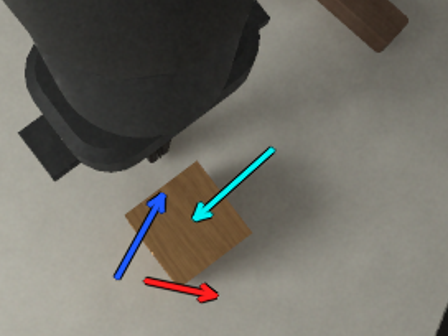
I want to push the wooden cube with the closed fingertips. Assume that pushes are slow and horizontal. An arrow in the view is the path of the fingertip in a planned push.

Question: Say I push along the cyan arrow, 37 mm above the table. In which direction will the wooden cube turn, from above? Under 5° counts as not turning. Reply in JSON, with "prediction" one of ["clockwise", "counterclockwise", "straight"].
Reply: {"prediction": "straight"}
